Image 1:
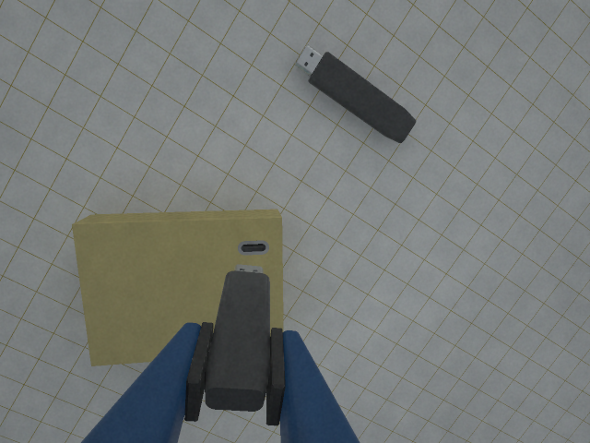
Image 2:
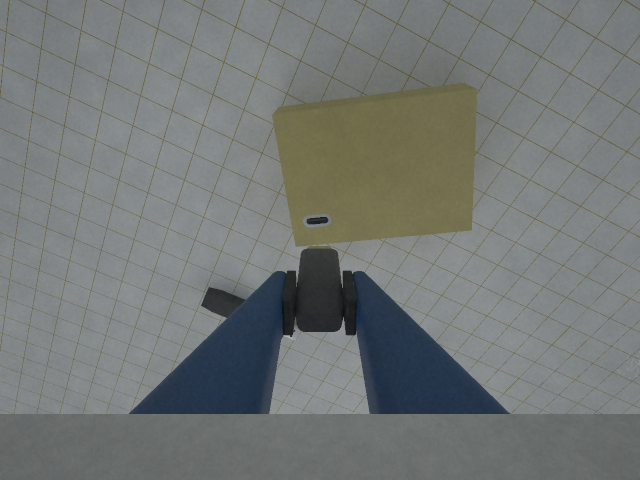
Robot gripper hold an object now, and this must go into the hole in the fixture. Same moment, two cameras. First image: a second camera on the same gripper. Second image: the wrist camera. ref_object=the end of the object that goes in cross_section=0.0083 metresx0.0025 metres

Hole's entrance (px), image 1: (253, 247)
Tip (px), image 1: (248, 268)
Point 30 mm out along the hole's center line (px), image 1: (256, 278)
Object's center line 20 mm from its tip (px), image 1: (244, 307)
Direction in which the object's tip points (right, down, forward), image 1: [-0.06, -0.36, 0.93]
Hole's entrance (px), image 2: (317, 220)
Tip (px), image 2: (319, 249)
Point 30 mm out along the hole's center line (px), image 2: (311, 259)
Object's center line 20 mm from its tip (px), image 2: (319, 272)
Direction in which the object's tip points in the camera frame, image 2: [0.00, -0.33, 0.94]
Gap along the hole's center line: 22.7 mm
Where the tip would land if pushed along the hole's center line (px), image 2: (322, 220)
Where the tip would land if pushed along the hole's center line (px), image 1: (247, 247)
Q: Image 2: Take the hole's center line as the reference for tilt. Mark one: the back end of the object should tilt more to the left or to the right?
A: left
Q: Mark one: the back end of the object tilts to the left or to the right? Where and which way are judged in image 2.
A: right
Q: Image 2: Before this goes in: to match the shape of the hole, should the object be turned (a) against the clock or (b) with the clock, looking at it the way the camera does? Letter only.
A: a
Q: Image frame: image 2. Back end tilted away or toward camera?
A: toward
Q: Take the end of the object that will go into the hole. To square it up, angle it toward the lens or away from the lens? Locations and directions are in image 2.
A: Toward the lens
